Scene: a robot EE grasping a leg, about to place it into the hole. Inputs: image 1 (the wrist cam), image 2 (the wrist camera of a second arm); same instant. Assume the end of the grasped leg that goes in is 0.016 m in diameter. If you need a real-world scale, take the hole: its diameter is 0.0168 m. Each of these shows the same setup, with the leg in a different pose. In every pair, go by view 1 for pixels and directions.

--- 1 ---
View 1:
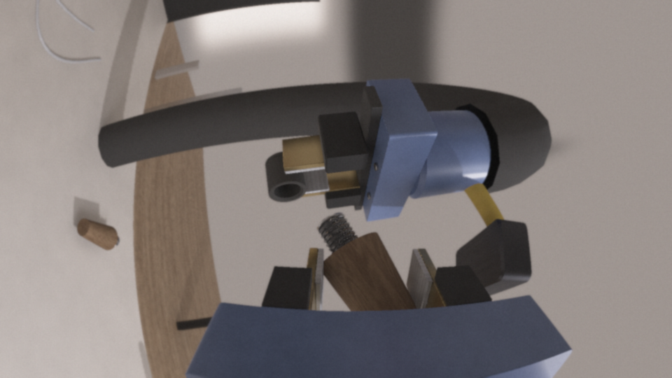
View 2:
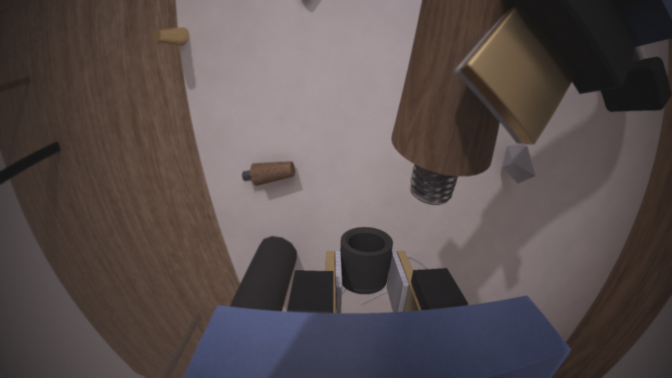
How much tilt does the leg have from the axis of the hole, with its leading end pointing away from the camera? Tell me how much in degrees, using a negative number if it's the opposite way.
-1
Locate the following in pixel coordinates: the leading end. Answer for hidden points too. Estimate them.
(329, 221)
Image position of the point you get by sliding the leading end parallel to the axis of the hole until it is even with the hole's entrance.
(317, 169)
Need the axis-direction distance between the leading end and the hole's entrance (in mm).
32.0 mm

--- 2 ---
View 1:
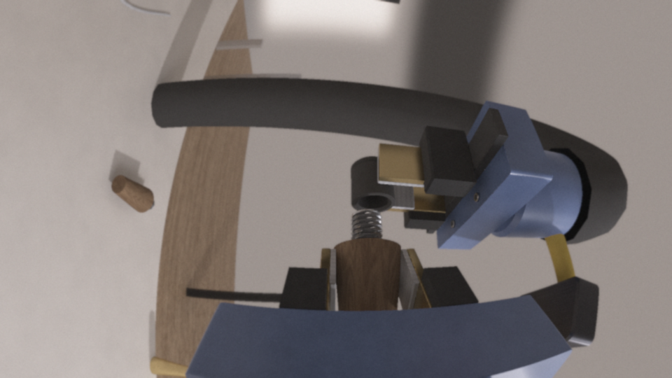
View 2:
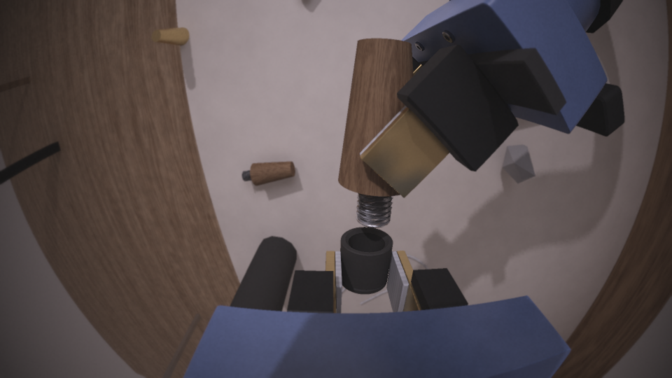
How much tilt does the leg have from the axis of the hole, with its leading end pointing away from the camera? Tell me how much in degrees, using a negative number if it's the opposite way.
0
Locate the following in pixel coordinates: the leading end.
(366, 215)
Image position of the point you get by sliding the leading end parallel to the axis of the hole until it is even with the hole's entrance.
(366, 201)
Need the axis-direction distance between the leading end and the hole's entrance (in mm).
7.9 mm

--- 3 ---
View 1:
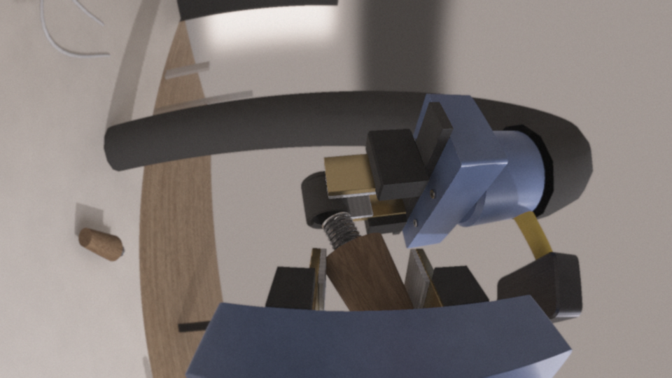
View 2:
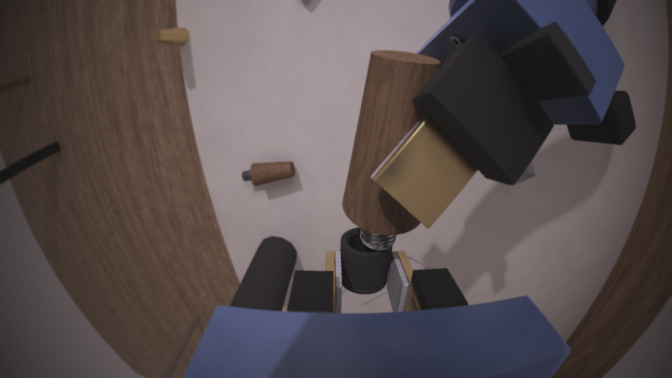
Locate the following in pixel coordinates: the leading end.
(335, 220)
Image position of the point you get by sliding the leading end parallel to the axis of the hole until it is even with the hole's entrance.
(334, 215)
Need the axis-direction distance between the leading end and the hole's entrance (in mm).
2.8 mm
